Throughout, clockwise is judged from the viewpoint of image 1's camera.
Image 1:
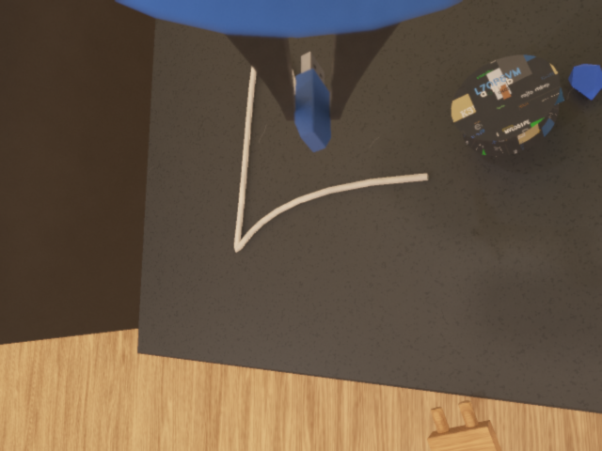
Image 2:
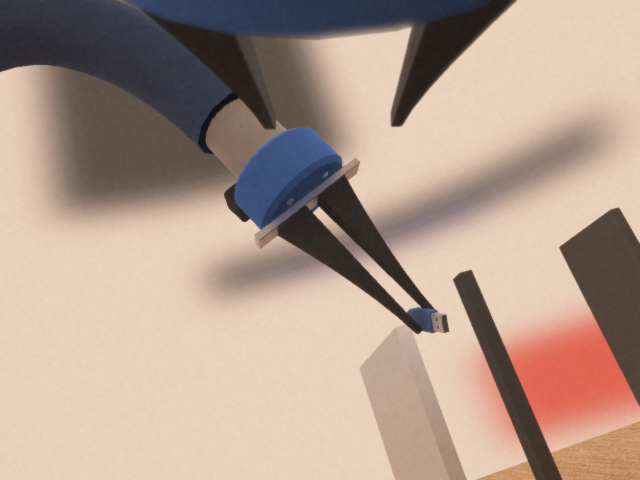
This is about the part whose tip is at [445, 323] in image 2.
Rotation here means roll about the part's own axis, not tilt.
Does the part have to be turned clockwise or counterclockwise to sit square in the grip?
clockwise

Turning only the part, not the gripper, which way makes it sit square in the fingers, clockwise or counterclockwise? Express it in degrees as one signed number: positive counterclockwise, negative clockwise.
-28
